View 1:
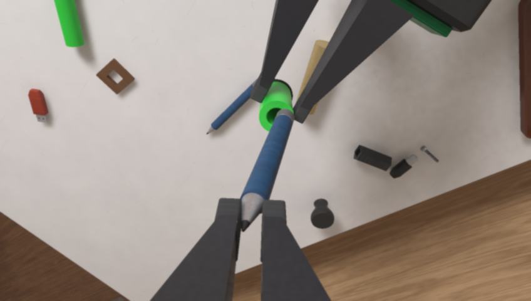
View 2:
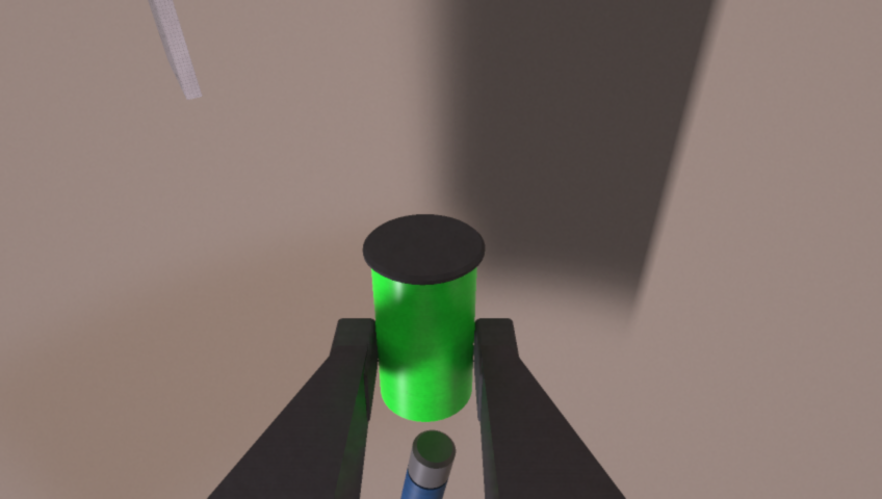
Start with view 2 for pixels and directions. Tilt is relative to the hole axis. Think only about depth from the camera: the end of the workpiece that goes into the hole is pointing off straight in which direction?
Toward the camera

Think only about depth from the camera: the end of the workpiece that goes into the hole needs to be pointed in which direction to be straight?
Away from the camera

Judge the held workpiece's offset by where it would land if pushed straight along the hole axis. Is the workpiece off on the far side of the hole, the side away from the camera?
No

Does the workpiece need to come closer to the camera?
No.

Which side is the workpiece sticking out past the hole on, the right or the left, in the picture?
right

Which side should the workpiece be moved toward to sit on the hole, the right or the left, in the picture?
left

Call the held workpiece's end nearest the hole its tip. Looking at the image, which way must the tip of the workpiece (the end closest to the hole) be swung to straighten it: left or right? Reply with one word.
left

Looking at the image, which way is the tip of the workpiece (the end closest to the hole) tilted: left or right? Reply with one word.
right
